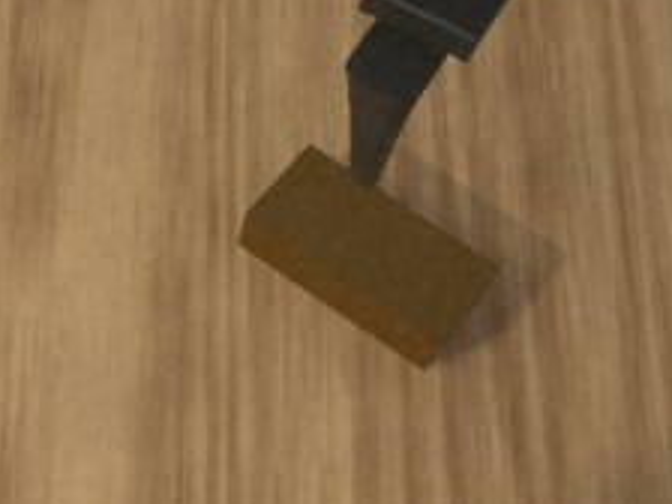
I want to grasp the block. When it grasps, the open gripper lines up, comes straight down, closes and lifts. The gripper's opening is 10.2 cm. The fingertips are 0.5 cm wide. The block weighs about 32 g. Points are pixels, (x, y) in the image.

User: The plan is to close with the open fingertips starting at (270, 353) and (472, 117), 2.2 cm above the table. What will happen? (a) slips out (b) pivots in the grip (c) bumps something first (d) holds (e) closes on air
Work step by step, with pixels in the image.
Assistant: Way in: clear.
Between the pads: nothing. They close 0.6 cm short of it.
Answer: e
